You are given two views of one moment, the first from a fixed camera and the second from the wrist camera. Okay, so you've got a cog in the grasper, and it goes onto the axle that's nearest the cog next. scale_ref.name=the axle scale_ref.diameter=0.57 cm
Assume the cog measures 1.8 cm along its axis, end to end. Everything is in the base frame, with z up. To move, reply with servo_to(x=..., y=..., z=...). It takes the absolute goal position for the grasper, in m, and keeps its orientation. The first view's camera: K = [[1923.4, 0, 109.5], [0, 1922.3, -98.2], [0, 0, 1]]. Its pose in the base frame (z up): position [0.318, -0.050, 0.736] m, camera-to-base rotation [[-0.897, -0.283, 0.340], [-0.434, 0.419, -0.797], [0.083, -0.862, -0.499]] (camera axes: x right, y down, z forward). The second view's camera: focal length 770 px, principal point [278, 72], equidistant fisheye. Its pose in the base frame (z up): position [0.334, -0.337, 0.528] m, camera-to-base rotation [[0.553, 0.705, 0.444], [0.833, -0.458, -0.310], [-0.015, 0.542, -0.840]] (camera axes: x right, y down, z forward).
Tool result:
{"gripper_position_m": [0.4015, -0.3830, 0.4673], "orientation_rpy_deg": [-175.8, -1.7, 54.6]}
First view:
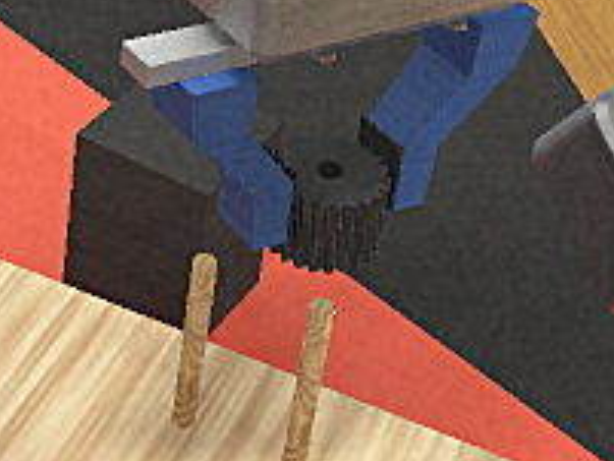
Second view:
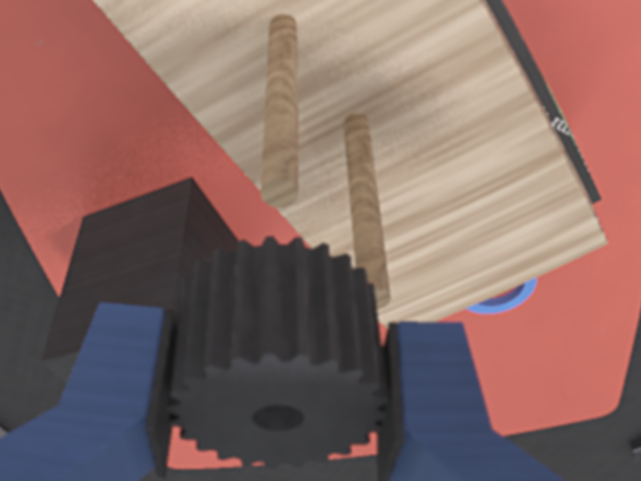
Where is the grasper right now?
[0.4015, -0.3830, 0.4673]
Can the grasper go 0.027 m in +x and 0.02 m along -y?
servo_to(x=0.4285, y=-0.4030, z=0.4673)
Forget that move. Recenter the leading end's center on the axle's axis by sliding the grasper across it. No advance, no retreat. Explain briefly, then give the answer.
Now at [0.4015, -0.3830, 0.4673]
Move by [-0.0043, 0.0029, 0.0000]
x: 0.4015 - 0.0043 = 0.3972
y: -0.3830 + 0.0029 = -0.3801
z: 0.4673 + 0.0000 = 0.4673
Answer: servo_to(x=0.3972, y=-0.3801, z=0.4673)
